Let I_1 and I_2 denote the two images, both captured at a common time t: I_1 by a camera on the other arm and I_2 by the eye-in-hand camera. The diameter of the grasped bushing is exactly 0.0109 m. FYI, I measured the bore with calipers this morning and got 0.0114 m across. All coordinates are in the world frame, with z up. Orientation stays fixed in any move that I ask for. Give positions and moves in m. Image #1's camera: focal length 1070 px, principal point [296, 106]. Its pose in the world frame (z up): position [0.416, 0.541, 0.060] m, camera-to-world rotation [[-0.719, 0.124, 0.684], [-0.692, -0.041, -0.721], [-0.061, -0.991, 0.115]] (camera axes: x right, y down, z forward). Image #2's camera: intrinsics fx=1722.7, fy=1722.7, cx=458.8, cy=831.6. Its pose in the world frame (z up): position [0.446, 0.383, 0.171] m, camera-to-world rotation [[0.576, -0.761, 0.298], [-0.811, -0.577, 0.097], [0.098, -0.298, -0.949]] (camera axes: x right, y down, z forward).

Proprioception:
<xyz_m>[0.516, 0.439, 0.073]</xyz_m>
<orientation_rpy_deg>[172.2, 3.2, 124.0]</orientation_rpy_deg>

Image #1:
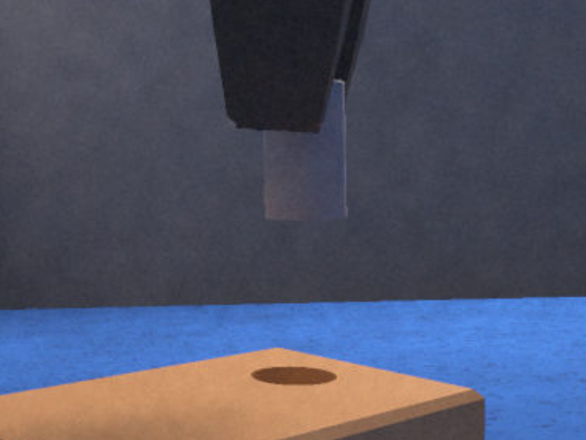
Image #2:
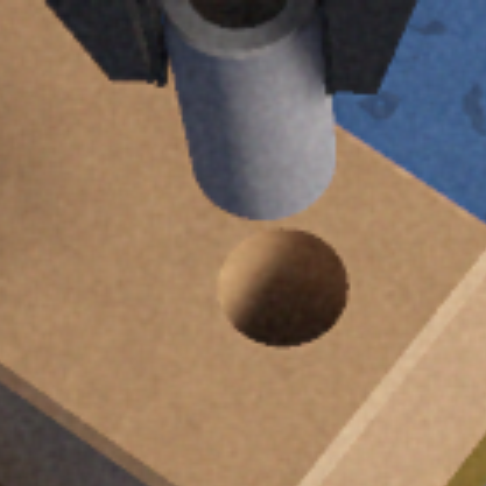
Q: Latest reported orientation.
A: [172.2, 3.2, 124.0]
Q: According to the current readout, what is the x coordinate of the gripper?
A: 0.516 m
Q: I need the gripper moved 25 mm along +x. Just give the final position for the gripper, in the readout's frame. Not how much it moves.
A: [0.541, 0.439, 0.073]
